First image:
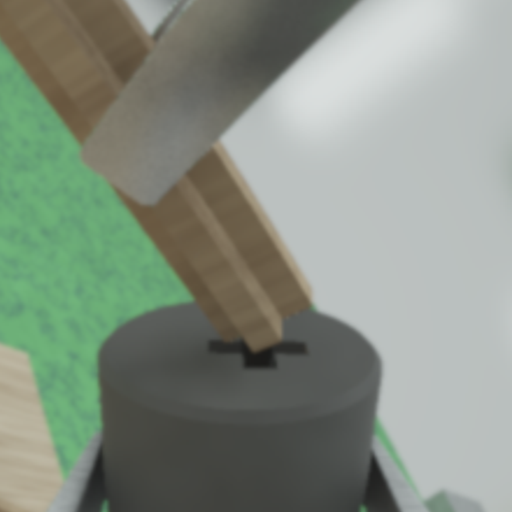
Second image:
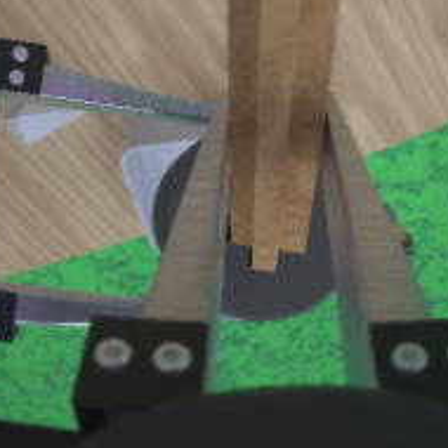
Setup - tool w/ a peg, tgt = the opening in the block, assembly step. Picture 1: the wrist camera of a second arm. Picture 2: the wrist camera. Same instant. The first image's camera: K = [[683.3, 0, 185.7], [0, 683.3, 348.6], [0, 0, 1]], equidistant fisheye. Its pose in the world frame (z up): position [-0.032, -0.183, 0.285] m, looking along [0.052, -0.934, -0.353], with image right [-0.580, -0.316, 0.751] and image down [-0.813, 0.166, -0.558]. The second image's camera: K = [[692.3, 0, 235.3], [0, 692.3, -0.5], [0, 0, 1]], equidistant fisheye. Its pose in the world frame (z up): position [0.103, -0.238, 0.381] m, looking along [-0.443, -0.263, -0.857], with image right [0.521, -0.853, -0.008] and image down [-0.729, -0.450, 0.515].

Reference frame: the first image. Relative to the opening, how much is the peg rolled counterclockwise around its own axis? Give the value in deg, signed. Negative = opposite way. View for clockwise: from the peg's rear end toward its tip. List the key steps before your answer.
Across its tip, its midline runs from [229, 333] to [311, 299]
Matched to the opening, that would run from [229, 338] to [311, 295]
So it's rolled about 8° clockwise
Answer: -8
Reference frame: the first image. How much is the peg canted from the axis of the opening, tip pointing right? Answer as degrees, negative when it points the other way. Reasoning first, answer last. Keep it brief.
Tip at [269, 317]
50 mm back along its center line: [142, 130]
If it were straight, that would be at [277, 85]
The difference has a component of 130.5 px left
At about 5.14 px/mm, that's 130.5 / 5.14 = 25.4 mm
Its rear end leans asin(25.4 / 50) = 31° that way, so its tip points right
Answer: 31
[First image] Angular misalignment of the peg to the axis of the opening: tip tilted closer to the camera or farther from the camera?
farther
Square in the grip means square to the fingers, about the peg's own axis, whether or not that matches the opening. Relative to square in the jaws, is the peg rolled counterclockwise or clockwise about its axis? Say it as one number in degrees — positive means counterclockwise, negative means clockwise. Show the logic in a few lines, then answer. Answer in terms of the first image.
Across its tip, its midline runs from [229, 333] to [311, 299]
Square in the fingers, that would run from [229, 338] to [311, 295]
So it's rolled about 8° clockwise
Answer: -8
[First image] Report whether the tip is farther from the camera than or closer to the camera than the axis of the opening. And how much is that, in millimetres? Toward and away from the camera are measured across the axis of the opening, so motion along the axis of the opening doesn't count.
farther, 0.8 mm
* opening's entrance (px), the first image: [257, 347]
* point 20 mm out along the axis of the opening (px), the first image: [261, 260]
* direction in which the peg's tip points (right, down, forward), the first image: [0.53, 0.69, 0.49]
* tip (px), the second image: [269, 239]
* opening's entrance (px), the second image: [262, 231]
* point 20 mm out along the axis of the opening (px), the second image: [278, 233]
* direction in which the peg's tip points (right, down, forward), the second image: [0.00, 0.77, 0.64]
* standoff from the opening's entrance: 7.0 mm
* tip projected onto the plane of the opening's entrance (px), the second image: [264, 238]
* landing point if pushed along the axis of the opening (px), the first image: [268, 346]
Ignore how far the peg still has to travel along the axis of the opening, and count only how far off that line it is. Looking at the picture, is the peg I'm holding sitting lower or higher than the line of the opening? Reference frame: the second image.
lower
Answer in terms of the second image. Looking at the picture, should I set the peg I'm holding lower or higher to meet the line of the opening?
higher
